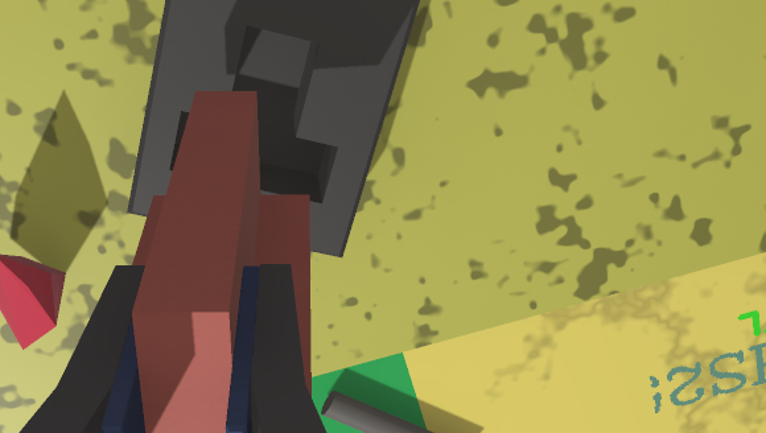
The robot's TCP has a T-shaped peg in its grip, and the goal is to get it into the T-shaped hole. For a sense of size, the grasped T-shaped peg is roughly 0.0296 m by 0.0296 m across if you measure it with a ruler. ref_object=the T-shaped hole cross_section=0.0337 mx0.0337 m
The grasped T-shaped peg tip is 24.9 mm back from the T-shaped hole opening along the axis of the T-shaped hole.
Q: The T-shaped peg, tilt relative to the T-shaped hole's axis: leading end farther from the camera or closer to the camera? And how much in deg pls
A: closer, 1.3°

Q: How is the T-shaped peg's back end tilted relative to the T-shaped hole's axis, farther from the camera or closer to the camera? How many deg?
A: farther, 1.3°

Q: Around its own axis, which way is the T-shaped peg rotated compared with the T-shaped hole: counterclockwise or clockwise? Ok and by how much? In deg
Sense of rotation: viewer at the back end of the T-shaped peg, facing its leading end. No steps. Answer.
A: counterclockwise, 14.8°

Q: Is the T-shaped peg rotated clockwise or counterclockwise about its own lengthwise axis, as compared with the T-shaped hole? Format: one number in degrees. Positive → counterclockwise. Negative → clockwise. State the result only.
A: 14.8

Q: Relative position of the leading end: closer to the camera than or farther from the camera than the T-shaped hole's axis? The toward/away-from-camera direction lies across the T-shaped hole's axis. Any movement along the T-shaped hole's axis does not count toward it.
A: farther

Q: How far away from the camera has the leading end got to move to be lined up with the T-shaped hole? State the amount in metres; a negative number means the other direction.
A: -0.0023

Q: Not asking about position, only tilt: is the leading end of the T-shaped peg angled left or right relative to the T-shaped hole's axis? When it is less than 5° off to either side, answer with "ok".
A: ok

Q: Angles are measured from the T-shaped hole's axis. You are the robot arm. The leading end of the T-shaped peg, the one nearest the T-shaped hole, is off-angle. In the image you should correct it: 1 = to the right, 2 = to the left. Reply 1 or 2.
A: 2

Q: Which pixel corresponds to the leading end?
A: (230, 168)

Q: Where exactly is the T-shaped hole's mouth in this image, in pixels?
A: (264, 113)

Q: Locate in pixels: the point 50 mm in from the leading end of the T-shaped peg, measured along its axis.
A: (208, 303)

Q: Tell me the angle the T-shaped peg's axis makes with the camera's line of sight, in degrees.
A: 23.1°

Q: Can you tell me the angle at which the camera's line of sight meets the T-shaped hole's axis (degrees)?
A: 18.5°

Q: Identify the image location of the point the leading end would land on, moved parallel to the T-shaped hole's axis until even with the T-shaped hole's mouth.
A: (232, 123)

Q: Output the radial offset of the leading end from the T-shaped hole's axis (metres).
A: 0.0071 m
